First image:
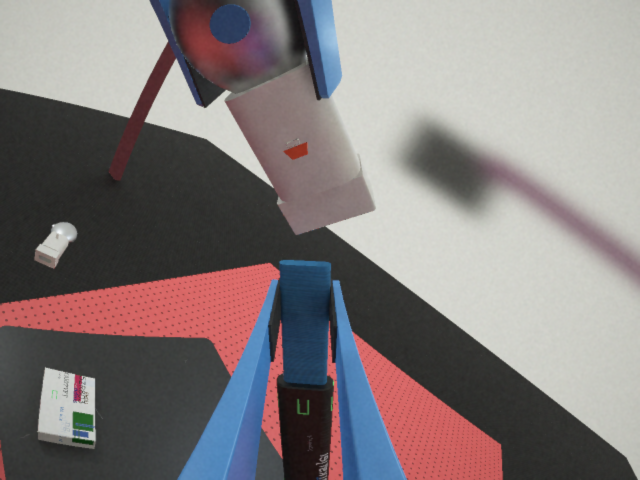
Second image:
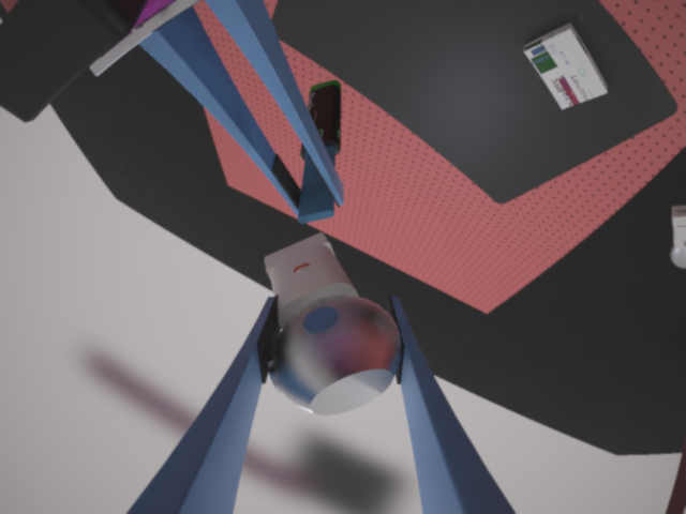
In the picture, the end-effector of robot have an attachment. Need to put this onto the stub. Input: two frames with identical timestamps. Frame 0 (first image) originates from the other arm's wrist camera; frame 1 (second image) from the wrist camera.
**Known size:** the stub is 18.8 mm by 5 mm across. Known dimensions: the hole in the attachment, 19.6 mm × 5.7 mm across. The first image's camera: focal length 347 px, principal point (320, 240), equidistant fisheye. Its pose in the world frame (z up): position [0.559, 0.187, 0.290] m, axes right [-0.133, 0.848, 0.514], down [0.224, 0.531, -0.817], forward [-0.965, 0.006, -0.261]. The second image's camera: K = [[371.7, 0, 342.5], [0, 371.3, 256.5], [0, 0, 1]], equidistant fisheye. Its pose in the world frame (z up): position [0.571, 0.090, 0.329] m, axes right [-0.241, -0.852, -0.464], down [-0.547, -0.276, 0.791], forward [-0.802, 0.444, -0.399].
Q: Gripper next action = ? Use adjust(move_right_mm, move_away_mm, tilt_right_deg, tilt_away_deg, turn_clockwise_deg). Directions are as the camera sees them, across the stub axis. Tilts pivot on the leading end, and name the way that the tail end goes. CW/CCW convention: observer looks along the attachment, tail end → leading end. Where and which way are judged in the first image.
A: adjust(-10.4, -6.2, 24, 23, -1)

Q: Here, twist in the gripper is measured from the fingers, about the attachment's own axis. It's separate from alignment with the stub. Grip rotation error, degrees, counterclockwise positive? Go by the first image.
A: +19.7°

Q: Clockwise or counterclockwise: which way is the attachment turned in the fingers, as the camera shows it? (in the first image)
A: counterclockwise

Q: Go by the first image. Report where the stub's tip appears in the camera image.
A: (305, 263)

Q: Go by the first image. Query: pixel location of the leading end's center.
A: (334, 209)

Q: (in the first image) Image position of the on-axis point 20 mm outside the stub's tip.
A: (305, 209)

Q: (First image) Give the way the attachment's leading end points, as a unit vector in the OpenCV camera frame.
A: [0.39, 0.71, 0.59]

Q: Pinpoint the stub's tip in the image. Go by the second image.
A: (315, 217)

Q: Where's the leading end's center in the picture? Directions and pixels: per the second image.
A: (299, 259)

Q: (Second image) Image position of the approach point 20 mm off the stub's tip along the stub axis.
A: (313, 248)

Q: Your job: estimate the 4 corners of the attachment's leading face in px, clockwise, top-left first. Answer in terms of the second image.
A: (263, 257), (322, 231), (334, 261), (277, 285)

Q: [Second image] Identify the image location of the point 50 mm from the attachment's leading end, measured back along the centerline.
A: (319, 310)

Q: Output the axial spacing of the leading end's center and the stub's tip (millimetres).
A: 18.6 mm

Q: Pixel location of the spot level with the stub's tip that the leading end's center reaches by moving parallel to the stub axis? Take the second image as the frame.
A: (302, 230)

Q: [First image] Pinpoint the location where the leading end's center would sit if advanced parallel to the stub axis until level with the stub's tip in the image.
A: (333, 257)

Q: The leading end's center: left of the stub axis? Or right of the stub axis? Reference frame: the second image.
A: Left

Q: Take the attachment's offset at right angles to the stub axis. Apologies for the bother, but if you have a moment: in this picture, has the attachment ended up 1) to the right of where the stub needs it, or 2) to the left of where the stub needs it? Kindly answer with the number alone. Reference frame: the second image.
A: 2

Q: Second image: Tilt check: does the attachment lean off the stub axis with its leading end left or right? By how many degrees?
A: Left, 10.4°
